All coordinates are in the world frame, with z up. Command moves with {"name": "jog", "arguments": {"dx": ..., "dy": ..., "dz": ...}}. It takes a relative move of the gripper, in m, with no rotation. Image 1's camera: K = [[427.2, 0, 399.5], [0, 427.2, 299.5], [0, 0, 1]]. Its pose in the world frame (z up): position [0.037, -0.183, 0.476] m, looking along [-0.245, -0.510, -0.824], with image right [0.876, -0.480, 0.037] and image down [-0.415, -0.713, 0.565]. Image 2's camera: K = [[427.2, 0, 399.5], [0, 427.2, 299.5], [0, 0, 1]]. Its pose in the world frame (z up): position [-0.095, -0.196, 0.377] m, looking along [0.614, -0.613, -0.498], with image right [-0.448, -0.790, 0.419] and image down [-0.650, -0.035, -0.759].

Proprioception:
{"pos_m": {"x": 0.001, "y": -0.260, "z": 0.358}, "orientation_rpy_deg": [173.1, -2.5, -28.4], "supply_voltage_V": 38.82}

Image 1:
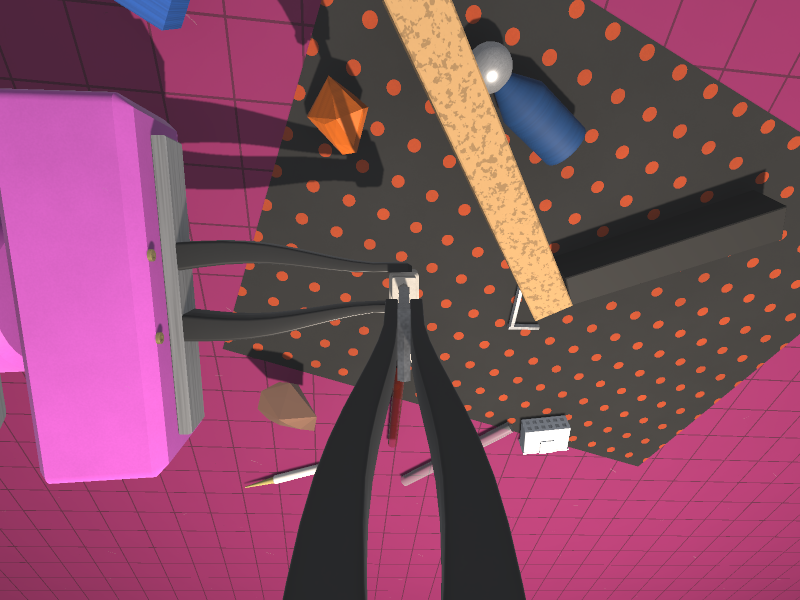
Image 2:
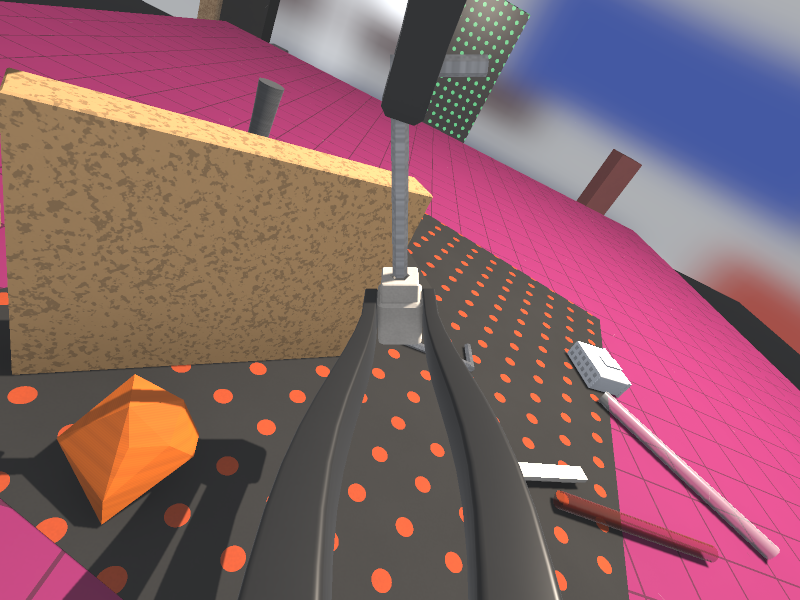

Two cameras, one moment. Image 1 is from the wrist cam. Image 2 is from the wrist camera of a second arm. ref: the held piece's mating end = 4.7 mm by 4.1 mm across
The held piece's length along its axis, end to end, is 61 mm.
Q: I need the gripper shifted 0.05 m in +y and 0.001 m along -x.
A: {"name": "jog", "arguments": {"dx": -0.001, "dy": 0.050, "dz": 0.000}}

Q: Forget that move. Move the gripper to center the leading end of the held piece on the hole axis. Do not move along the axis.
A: {"name": "jog", "arguments": {"dx": 0.000, "dy": 0.000, "dz": 0.000}}
